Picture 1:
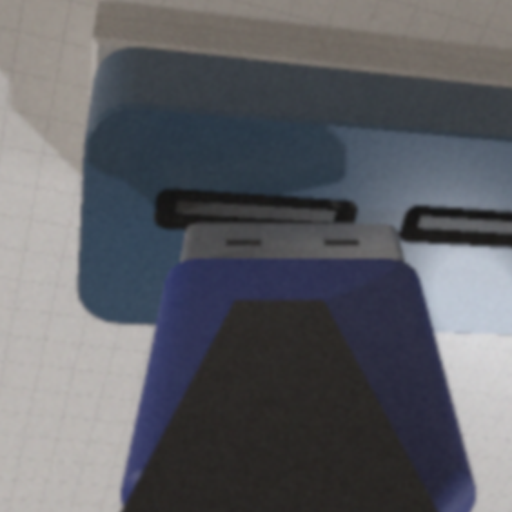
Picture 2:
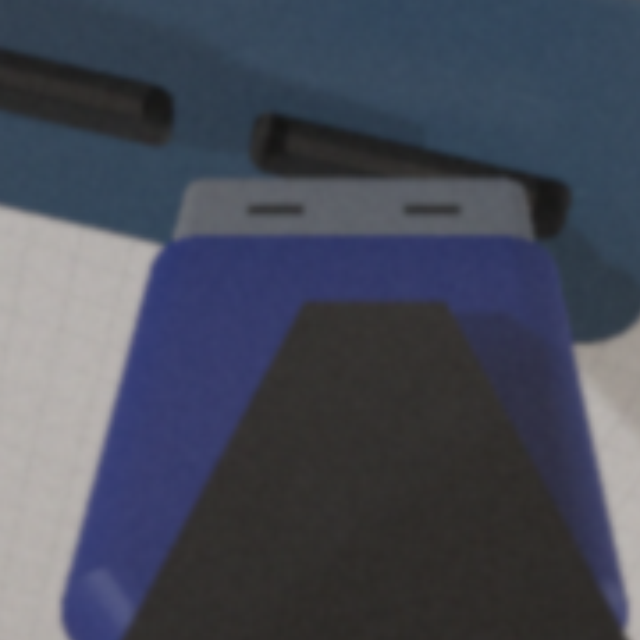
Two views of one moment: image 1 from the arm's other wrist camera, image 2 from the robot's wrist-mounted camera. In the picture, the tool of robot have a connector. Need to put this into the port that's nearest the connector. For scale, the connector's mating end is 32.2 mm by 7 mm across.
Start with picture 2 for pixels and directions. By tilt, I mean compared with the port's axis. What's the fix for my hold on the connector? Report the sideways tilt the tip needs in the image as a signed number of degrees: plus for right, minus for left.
9°
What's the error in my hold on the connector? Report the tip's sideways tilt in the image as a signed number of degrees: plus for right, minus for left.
-9°
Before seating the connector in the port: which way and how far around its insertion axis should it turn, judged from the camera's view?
clockwise 10°
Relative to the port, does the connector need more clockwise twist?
Yes.
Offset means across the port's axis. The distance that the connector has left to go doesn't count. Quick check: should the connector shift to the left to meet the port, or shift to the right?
It should shift to the right.
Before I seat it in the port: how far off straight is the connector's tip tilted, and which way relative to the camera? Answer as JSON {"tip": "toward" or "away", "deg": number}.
{"tip": "away", "deg": 3}
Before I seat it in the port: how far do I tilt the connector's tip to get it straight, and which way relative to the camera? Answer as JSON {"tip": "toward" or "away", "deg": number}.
{"tip": "toward", "deg": 3}
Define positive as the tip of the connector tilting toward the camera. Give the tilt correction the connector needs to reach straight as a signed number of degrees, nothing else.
3
